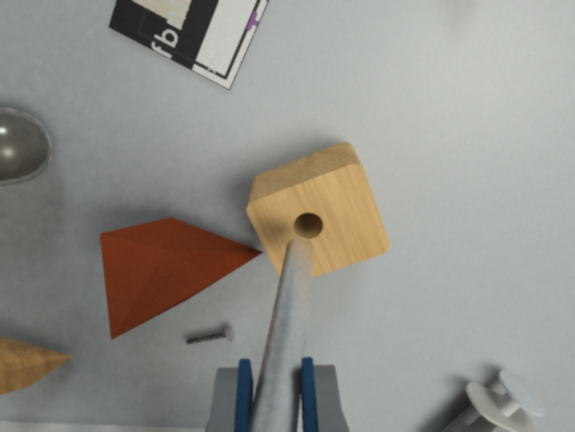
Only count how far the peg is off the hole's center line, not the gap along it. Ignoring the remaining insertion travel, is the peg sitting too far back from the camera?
Yes.
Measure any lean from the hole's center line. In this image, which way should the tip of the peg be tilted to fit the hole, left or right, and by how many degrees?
Left, 6 degrees
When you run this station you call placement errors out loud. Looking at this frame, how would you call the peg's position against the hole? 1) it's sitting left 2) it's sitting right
1
